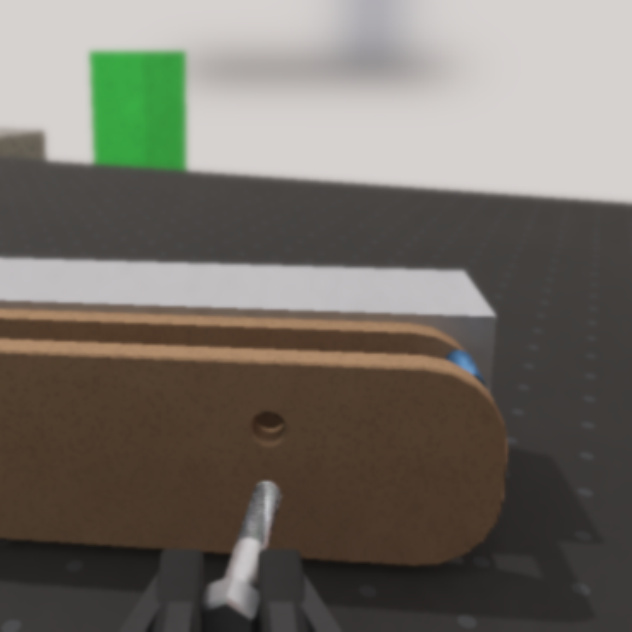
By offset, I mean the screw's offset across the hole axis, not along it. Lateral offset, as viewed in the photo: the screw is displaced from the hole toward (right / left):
Right
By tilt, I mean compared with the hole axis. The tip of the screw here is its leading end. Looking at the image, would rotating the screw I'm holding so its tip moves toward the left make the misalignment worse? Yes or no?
No
